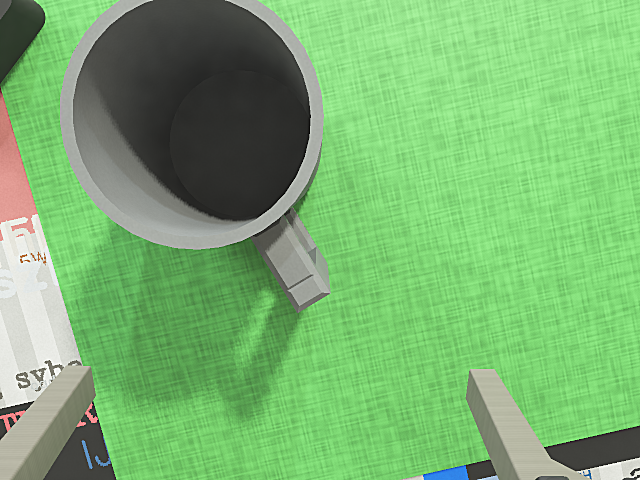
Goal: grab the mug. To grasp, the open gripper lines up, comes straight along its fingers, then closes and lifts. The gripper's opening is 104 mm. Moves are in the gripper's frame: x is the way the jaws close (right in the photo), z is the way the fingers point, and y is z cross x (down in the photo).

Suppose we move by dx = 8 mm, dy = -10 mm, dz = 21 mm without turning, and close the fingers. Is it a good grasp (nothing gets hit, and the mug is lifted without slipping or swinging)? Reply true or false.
false
